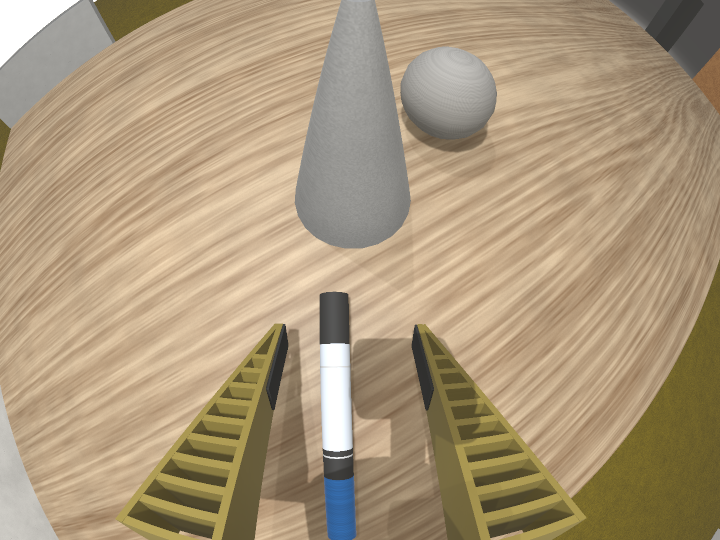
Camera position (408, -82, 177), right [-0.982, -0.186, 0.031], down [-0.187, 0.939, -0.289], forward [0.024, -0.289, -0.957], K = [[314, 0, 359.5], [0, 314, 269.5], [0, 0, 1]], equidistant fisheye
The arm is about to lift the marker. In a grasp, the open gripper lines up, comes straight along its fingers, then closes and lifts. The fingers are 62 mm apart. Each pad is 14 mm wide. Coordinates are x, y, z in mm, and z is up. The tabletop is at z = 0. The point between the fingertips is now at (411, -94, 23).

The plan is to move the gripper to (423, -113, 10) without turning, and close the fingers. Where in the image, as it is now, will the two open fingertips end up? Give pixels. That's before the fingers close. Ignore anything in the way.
(278, 297) and (391, 298)

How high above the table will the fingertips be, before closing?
10 mm

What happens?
It's held firmly, and lifts cleanly.

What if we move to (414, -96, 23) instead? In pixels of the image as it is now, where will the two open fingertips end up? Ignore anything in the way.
(282, 329) and (407, 330)
